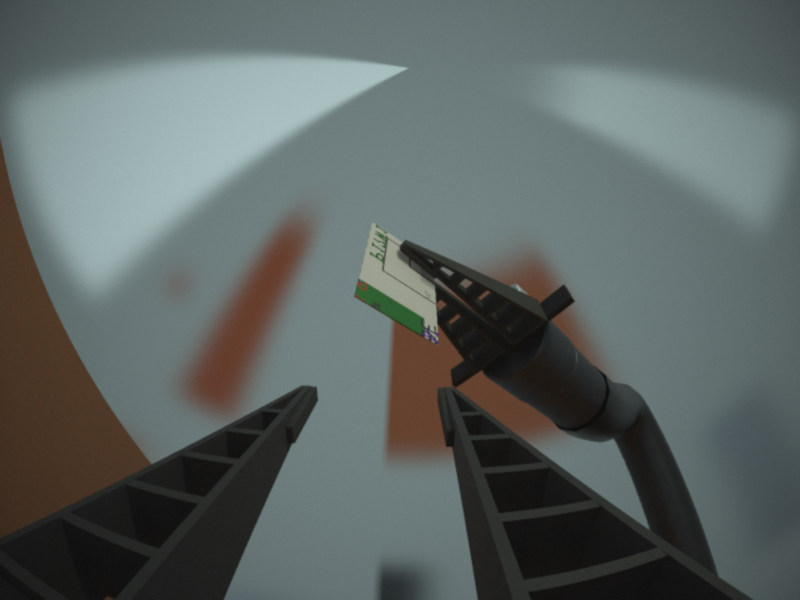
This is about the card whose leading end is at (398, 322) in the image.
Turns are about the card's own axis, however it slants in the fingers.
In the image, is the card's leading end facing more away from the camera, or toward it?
toward
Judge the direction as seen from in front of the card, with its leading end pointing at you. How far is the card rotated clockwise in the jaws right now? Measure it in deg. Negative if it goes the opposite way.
-5
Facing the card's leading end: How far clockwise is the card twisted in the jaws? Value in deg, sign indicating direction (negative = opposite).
-5
